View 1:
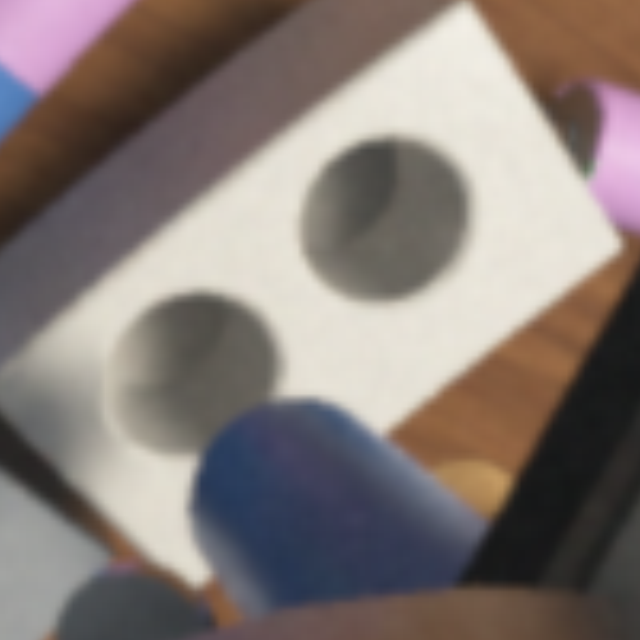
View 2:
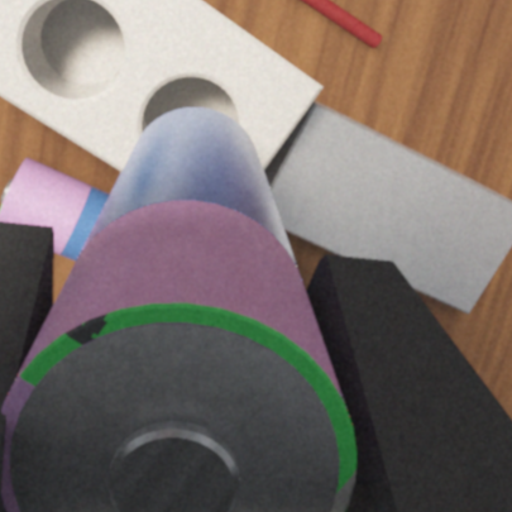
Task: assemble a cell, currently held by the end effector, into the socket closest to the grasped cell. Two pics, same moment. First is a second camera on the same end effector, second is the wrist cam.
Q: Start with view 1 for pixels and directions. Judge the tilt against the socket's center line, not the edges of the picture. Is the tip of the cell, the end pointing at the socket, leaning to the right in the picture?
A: No
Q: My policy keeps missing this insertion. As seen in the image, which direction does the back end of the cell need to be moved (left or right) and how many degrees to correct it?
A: Left, 2 degrees
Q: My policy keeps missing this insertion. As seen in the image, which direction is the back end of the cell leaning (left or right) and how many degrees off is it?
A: Right, 2 degrees
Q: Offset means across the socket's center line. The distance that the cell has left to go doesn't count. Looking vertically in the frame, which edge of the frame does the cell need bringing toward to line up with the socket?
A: The bottom edge
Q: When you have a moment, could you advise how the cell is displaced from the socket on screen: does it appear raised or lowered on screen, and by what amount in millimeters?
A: Raised, 1.7 mm
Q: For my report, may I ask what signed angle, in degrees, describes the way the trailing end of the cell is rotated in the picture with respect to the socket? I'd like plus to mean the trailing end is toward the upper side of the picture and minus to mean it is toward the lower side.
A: +5°
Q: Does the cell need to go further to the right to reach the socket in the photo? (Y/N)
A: N
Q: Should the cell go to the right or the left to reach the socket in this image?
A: The left
